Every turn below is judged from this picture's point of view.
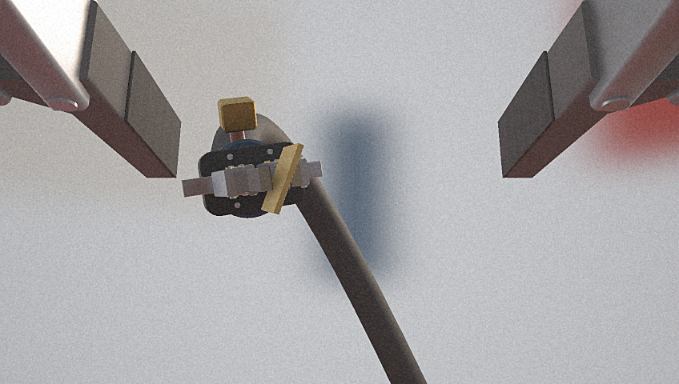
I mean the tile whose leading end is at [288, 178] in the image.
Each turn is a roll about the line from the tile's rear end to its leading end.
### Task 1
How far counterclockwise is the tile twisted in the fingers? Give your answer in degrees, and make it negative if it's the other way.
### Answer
-29
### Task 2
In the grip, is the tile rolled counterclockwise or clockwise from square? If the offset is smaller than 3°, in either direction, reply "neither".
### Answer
Clockwise
